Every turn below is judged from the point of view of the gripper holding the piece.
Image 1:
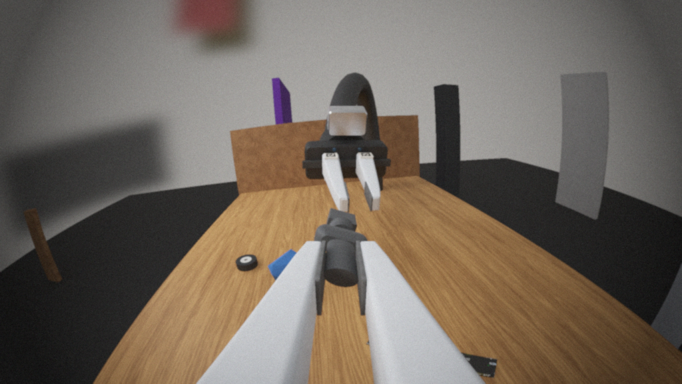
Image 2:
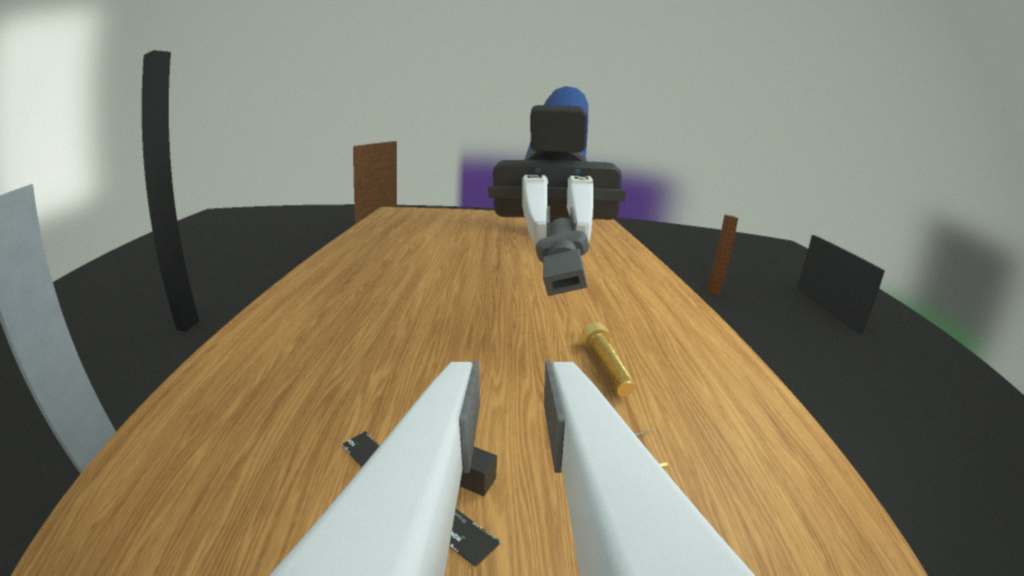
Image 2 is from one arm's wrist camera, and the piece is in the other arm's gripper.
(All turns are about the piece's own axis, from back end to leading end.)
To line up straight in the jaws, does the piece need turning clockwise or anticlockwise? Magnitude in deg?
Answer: Anticlockwise, 16°
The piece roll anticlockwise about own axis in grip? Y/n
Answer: No
